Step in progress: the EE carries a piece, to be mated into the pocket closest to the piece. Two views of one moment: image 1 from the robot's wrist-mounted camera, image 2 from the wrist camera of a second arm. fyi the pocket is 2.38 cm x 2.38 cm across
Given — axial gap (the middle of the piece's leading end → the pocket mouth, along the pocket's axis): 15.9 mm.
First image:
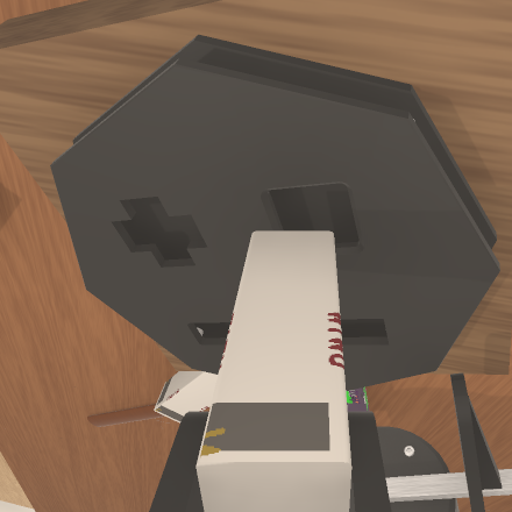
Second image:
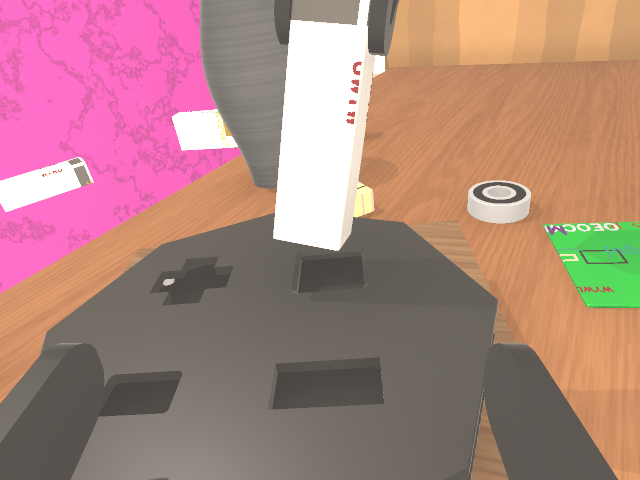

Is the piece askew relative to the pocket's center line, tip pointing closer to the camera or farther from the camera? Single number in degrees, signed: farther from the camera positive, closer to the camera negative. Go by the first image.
18
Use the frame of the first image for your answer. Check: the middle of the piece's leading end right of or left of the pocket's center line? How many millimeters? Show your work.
Tip at (293, 267), pocket at (313, 222)
Gap along the axis ≈ 15.9 mm
Pushed straight in, it lands at (304, 230)
Its miss has a component of 7.5 px left
Scale that way ≈ 3.34 px/mm
Offset = 7.5 / 3.34 = 2.2 mm
Answer: left, 2.2 mm
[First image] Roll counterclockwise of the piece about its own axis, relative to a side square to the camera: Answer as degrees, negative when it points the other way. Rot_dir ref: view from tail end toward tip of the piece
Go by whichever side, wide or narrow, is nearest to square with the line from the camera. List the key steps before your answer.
Across its tip, its midline runs from (254, 267) to (333, 267)
Square to the camera, that would run from (254, 264) to (333, 270)
So it's rolled about 5° counterclockwise
Answer: 5
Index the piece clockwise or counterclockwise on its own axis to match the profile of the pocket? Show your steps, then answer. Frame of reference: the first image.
Across its tip, its midline runs from (254, 267) to (333, 267)
Matched to the pocket, that would run from (255, 274) to (332, 259)
So it's rolled about 12° clockwise
Answer: counterclockwise
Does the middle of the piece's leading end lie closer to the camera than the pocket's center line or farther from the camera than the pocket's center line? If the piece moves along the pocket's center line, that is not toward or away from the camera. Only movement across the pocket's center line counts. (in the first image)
farther
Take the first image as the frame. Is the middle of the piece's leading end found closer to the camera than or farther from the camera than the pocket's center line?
farther
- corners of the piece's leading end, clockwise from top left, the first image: (251, 231), (334, 231), (332, 300), (256, 300)
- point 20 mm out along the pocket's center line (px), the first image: (301, 270)
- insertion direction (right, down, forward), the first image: [0.17, -0.73, 0.66]
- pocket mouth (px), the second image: (330, 267)
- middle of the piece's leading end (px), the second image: (313, 235)
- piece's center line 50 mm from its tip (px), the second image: (331, 81)
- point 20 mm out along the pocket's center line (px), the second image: (323, 220)
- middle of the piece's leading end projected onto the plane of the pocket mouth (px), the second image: (319, 272)
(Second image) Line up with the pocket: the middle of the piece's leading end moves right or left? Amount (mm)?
right, 4.0 mm
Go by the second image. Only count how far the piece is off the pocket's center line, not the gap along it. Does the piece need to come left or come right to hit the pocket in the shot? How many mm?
Right, 4.0 mm
